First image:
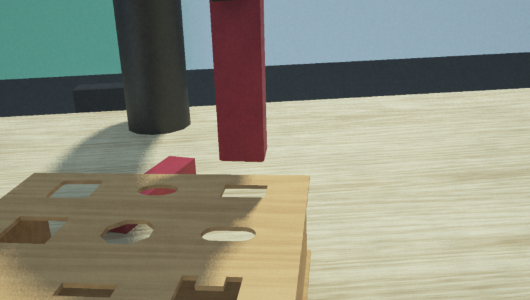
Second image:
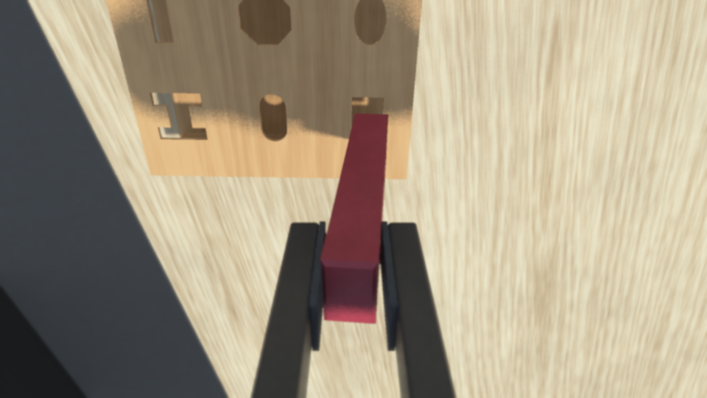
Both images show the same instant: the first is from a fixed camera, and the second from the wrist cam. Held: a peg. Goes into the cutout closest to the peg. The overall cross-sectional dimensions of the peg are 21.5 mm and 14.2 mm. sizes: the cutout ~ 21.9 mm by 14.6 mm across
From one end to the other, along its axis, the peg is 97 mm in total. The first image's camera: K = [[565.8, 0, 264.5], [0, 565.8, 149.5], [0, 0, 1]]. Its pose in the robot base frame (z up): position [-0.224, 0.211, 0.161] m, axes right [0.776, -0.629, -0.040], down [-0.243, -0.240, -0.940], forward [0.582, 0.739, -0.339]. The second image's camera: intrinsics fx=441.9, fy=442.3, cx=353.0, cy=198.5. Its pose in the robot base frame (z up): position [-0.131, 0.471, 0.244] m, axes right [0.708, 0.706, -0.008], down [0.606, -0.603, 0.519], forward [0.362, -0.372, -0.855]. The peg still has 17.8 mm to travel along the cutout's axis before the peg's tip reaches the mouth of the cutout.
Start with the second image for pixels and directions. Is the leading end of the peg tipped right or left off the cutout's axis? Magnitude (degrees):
right, 5°
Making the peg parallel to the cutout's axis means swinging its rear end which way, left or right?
right
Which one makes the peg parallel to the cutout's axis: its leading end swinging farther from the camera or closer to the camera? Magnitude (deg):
farther, 1°
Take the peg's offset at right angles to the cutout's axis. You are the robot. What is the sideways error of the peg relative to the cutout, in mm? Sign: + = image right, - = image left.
+1 mm
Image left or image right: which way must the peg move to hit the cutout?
Image left
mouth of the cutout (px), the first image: (244, 190)
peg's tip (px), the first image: (243, 156)
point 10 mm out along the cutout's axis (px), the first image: (243, 172)
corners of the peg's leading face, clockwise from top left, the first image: (226, 150), (264, 151), (261, 162), (222, 161)
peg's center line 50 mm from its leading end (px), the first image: (239, 56)
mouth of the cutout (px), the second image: (367, 120)
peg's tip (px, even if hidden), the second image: (371, 135)
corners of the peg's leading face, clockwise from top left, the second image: (357, 114), (385, 115), (383, 156), (357, 154)
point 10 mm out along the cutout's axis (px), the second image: (367, 128)
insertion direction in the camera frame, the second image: [0.01, -0.52, 0.85]
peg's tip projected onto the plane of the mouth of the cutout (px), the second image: (370, 121)
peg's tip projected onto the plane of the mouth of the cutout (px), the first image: (245, 189)
